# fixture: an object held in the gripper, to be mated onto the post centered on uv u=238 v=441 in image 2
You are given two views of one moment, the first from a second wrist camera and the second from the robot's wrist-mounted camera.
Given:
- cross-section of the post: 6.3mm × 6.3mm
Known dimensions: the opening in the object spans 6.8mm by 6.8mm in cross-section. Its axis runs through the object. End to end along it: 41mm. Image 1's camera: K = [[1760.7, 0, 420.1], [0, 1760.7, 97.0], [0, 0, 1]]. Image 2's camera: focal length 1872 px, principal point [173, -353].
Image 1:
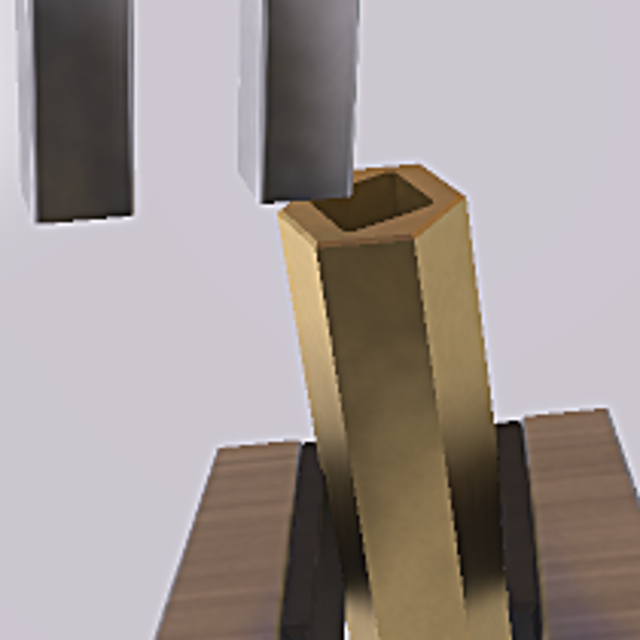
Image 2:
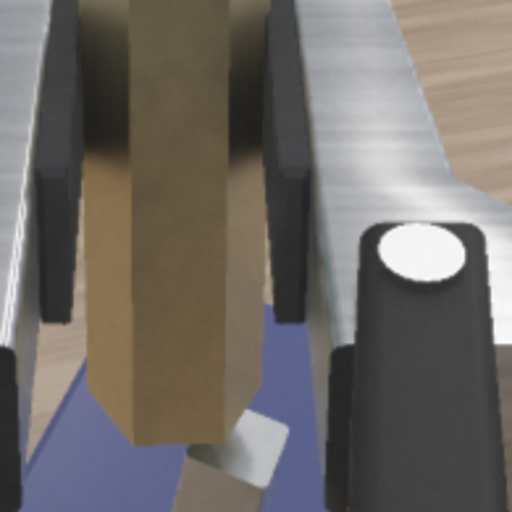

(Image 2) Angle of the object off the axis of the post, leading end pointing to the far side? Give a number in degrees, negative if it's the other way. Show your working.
If it were straight, the object would be seen about 45° from end-on
It's seen about 47° from end-on
Its rear end leans 47 - 45 = 2° to the far side, so its leading end points to the near side
Answer: -2
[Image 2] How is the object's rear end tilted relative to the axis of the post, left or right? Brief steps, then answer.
Leading end at [175, 390]
30 mm back along its center line: [175, 45]
If it were straight, that would be at [250, 65]
The difference has a component of 77.9 px left
At about 14.75 px/mm, that's 77.9 / 14.75 = 5.3 mm
Its rear end leans asin(5.3 / 30) = 10° that way, so its leading end points right
Answer: Left
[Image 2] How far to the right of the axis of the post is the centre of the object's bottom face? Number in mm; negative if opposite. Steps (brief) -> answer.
Leading end at [175, 390], post at [238, 441]
Gap along the axis ≈ 2.0 mm
Pushed straight on, it lands at [170, 409]
Its miss has a component of 73.2 px left
Scale that way ≈ 13.58 px/mm
Offset = 73.2 / 13.58 = 5.4 mm
Answer: -5.4
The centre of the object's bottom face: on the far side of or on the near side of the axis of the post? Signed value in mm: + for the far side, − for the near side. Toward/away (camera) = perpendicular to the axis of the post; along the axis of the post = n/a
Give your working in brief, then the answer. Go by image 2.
Image 2: leading end at [175, 390], post at [238, 441]
Image 1: leading end at [370, 201], post at [293, 181]
Let g be the gap along the axis, d the offset away from image 2's camera, and s the offset to the right in image 2
s ≈ -5.4 mm
In image 2 it looks 2.1 mm out along the axis: 0.69 g + 0.72 d + 0.02 s = 2.1
In image 1 it looks 1.2 mm out along the axis: 0.92 g - 0.38 d + 0.05 s = 1.2
Solving: g = 2.1 mm, d = 1.1 mm
Answer: 1.1
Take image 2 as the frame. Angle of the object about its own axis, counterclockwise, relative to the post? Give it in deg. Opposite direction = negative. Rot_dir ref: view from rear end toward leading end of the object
-8
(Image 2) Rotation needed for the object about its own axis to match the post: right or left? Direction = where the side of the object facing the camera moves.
Right
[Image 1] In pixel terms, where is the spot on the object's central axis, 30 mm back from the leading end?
[423, 562]
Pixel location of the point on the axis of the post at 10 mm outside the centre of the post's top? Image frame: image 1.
[290, 317]
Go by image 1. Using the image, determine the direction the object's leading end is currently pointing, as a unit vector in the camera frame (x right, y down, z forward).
[-0.12, -0.92, -0.38]
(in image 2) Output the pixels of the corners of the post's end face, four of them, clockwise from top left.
[211, 394], [290, 427], [266, 489], [184, 455]
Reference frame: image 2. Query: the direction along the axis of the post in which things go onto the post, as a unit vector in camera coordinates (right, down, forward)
[-0.17, 0.90, 0.41]
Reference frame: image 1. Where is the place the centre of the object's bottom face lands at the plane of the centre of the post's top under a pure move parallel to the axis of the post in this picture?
[371, 173]
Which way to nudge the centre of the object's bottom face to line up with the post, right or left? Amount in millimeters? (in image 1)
Left, 5.2 mm
